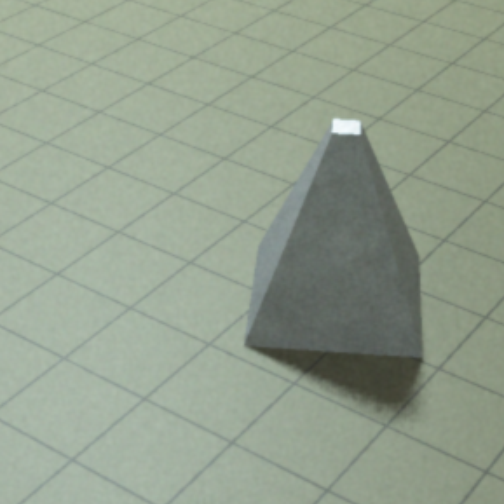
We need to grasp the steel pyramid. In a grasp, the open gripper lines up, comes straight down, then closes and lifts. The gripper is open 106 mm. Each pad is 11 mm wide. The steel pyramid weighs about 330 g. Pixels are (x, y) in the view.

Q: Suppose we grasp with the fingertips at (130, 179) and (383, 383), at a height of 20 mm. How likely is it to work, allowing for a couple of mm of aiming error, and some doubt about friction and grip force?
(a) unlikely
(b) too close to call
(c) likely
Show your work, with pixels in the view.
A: Way in: clear.
Between the pads: nothing. They close 3 mm to the side of it.
Answer: a
